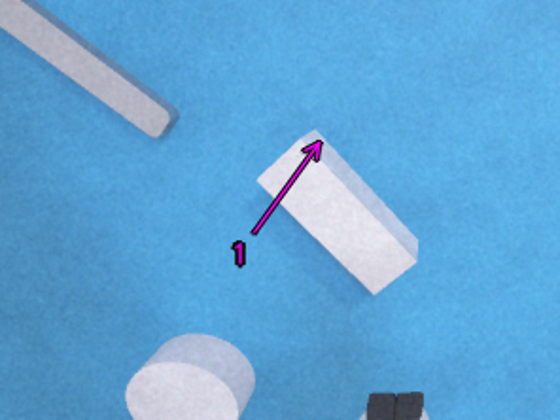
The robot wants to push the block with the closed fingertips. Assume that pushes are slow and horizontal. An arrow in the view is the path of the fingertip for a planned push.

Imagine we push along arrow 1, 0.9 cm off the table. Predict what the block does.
It slides, and turns clockwise by about 40° (seen from above).
